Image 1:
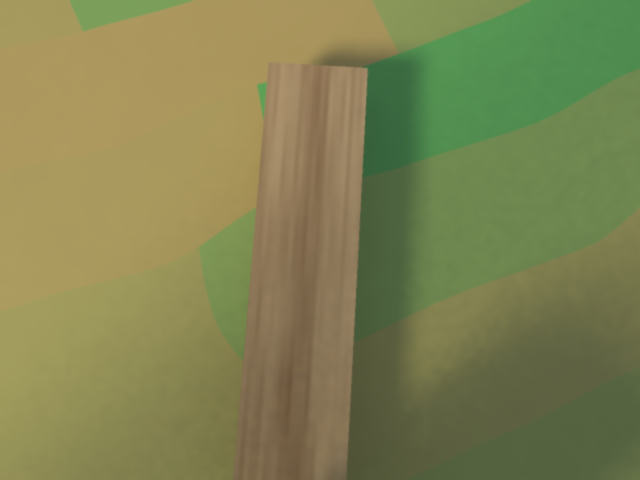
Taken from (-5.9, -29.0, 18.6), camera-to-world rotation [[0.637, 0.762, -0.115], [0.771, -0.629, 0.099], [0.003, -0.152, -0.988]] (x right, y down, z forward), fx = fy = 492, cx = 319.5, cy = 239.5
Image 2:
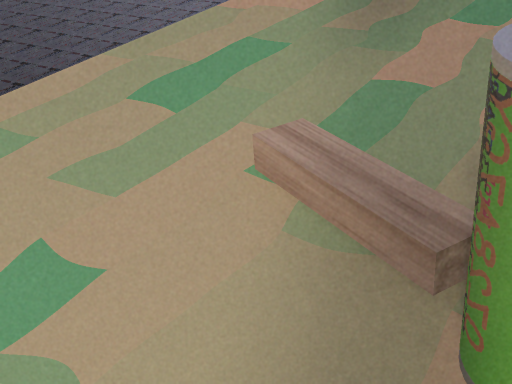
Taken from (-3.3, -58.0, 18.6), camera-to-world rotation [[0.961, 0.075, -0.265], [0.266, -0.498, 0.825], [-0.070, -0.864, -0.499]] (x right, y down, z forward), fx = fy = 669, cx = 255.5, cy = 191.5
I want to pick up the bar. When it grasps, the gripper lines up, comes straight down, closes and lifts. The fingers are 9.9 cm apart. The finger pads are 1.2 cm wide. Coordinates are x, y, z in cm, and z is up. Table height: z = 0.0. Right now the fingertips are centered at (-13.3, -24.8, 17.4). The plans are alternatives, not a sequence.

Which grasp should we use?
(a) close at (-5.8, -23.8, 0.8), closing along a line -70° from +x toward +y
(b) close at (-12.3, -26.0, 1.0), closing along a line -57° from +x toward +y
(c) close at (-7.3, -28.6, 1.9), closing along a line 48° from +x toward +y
(c)
